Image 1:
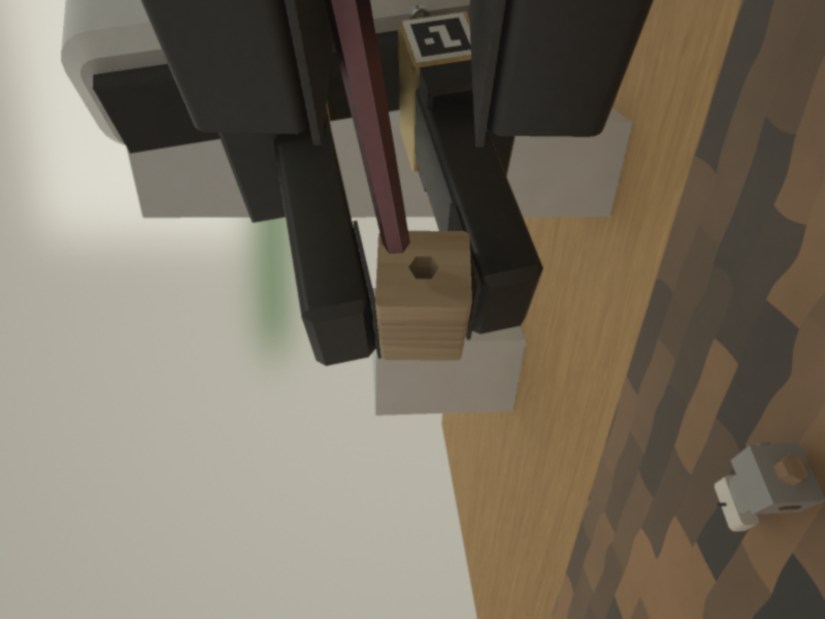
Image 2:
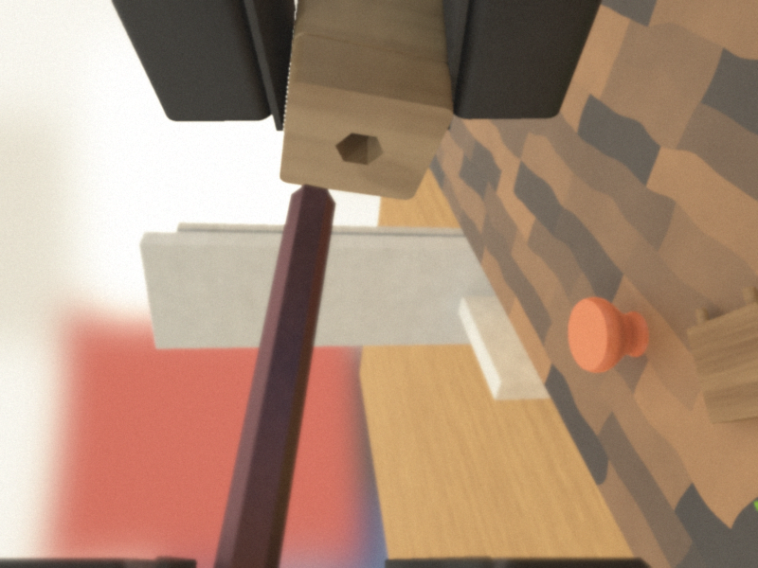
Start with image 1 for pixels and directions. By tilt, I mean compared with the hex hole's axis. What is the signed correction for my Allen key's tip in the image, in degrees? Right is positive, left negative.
-5°
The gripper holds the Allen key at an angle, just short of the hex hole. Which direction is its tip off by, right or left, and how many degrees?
Right, 5 degrees
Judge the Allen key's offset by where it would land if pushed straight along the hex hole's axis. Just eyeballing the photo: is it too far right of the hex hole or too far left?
It's too far left.
